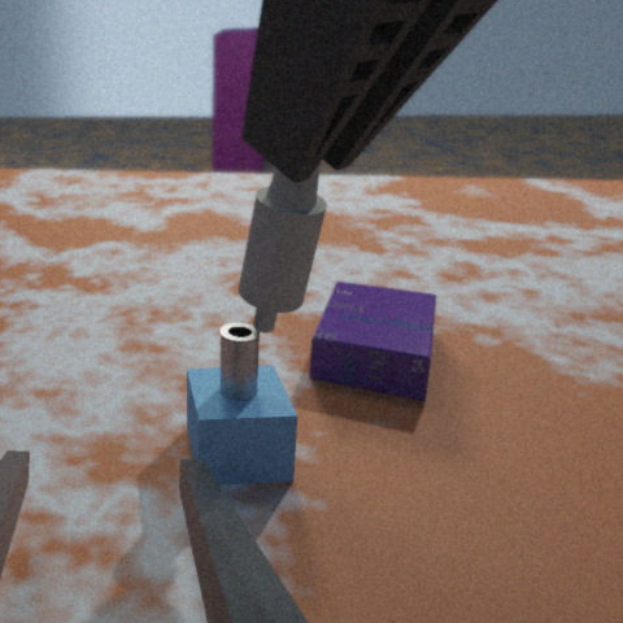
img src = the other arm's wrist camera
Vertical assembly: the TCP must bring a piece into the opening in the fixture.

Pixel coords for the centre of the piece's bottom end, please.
[263, 326]

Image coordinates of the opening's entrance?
[239, 331]

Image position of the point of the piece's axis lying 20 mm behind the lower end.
[280, 248]

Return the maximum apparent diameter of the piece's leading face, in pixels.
22

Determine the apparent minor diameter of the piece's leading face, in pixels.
12

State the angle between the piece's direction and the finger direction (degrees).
17

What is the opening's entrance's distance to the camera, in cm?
15.3 cm

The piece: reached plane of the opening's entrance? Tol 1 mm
yes

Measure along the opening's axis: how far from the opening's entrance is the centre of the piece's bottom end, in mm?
0.6 mm

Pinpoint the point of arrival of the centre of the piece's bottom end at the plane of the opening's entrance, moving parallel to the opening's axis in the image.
[263, 329]

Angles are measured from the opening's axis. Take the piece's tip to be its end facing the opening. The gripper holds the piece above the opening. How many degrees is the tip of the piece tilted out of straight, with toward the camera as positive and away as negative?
-7°

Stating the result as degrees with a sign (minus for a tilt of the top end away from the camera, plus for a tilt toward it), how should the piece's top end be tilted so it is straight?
-7°

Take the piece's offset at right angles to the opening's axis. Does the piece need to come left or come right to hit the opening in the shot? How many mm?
Left, 5.0 mm

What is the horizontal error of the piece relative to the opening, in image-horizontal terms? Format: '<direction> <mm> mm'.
right 5.0 mm

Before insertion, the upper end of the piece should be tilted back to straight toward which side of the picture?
Left

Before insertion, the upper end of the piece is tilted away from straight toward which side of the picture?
Right
